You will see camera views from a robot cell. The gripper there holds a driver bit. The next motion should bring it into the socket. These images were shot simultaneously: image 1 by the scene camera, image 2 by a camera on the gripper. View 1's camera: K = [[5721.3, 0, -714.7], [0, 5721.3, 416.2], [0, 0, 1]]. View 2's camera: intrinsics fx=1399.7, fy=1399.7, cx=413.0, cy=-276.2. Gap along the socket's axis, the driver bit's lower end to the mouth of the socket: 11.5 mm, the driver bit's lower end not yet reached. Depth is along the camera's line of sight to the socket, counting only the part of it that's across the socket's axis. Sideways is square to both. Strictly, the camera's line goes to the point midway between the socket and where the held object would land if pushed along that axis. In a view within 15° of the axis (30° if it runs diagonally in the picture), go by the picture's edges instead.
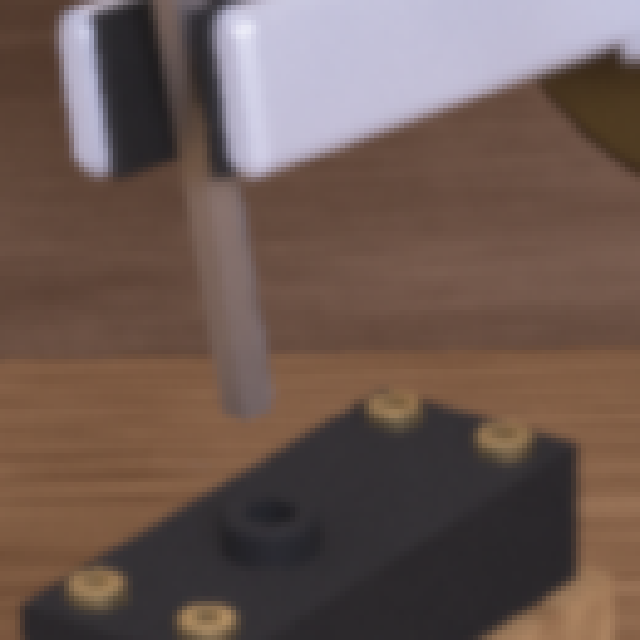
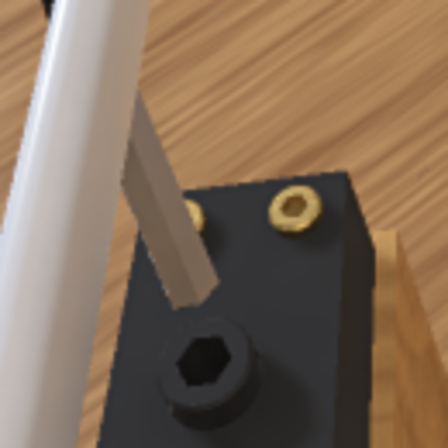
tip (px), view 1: (247, 404)
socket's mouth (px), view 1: (270, 512)
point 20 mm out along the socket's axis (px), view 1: (266, 332)
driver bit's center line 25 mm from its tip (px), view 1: (218, 224)
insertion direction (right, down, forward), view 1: [0.09, 0.90, 0.42]
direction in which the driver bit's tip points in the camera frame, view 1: [0.23, 0.70, 0.68]
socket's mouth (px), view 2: (203, 360)
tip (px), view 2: (194, 291)
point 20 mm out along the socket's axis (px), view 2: (143, 243)
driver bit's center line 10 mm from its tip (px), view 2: (157, 205)
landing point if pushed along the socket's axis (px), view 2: (226, 357)
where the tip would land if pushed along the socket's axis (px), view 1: (250, 507)
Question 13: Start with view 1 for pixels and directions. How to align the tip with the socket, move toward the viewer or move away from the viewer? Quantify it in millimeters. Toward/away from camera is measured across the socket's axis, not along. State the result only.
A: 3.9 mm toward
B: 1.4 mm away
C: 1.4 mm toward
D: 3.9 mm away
C
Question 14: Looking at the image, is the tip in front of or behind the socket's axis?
behind
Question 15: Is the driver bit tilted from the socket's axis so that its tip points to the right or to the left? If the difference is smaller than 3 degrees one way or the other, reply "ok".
right
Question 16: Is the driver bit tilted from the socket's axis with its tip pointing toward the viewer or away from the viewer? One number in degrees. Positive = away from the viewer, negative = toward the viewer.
20
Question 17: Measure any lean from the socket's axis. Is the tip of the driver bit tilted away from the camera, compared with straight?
Yes
